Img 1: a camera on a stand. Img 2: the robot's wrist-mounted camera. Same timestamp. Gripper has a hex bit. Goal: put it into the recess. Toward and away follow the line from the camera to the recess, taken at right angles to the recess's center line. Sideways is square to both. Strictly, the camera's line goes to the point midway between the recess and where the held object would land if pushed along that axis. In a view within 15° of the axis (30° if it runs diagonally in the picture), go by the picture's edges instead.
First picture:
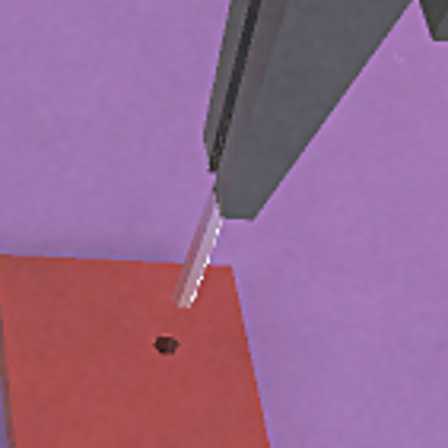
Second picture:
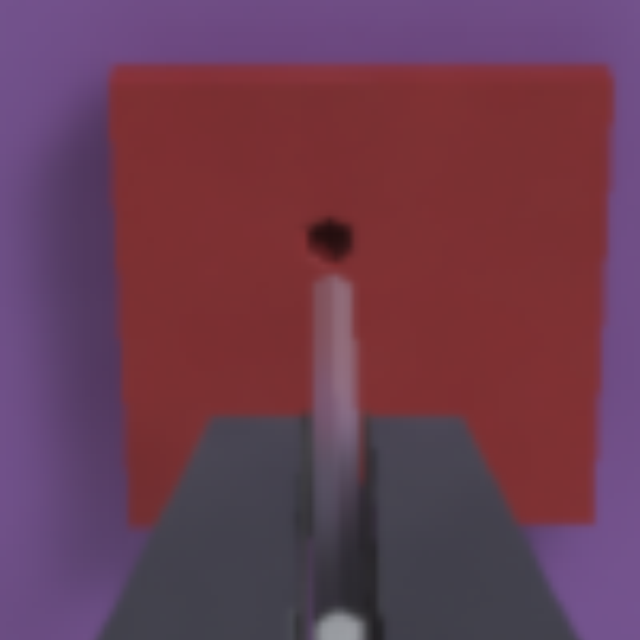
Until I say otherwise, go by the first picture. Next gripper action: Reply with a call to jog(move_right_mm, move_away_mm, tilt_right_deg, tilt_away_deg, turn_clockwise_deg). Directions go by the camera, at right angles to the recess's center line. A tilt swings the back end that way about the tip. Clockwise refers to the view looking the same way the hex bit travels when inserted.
jog(0.0, 0.2, 0, 0, 0)
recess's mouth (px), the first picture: (165, 344)
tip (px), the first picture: (182, 299)
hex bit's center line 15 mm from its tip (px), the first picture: (205, 236)
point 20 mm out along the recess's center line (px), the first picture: (195, 262)
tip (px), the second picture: (331, 293)
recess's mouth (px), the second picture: (329, 242)
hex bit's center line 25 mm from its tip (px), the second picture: (334, 429)
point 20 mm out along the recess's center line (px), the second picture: (329, 335)
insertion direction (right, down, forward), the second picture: [-0.02, -0.44, 0.90]
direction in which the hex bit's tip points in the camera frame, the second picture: [-0.03, -0.44, 0.90]
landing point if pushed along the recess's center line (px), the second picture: (331, 242)
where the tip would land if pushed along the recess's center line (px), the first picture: (165, 345)
